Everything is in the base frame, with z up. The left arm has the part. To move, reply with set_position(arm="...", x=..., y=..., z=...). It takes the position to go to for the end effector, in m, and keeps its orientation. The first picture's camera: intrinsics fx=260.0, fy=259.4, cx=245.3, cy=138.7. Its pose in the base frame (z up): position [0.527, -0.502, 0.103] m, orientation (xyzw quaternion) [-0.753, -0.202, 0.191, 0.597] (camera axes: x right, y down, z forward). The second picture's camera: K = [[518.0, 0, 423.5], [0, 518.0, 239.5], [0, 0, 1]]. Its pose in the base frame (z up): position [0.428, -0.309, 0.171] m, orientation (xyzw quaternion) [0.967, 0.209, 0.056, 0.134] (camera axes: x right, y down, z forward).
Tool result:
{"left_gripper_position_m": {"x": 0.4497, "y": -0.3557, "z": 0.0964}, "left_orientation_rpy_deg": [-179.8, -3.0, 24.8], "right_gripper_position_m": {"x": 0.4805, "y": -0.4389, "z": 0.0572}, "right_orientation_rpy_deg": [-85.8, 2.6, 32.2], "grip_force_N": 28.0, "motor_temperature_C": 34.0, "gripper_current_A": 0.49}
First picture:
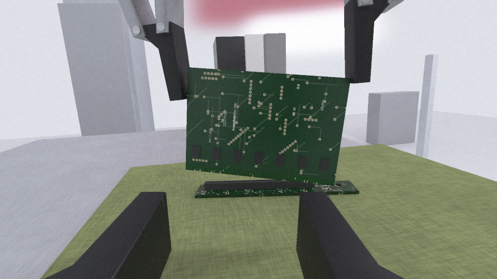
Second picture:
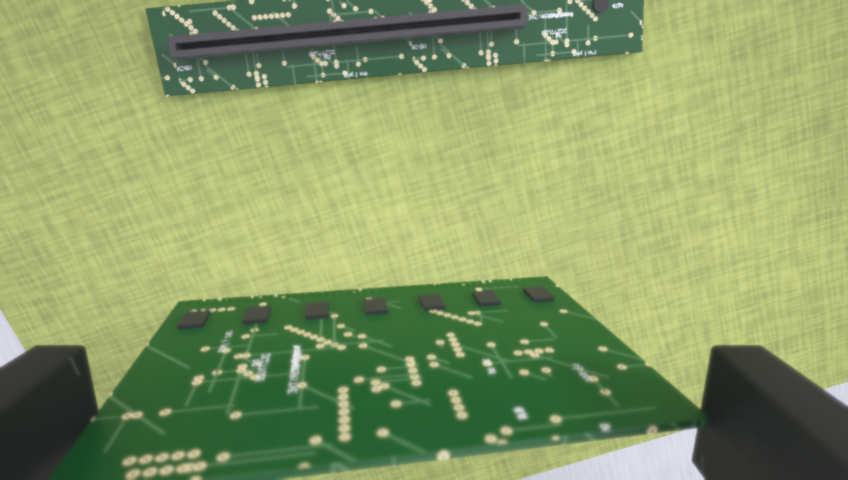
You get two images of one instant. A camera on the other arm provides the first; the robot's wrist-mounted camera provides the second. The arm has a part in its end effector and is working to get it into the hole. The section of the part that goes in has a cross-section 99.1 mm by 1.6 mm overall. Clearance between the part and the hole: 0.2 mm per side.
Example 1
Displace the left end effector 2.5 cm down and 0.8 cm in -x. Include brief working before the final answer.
Now at {"x": 0.4497, "y": -0.3557, "z": 0.0964}
Move by {"x": -0.0080, "y": 0.0000, "z": -0.0250}
x: 0.4497 - 0.0080 = 0.4417
y: -0.3557 + 0.0000 = -0.3557
z: 0.0964 - 0.0250 = 0.0714
=> set_position(arm="left", x=0.4417, y=-0.3557, z=0.0714)
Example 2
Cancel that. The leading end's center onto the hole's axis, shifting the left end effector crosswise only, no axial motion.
set_position(arm="left", x=0.4155, y=-0.2963, z=0.0964)
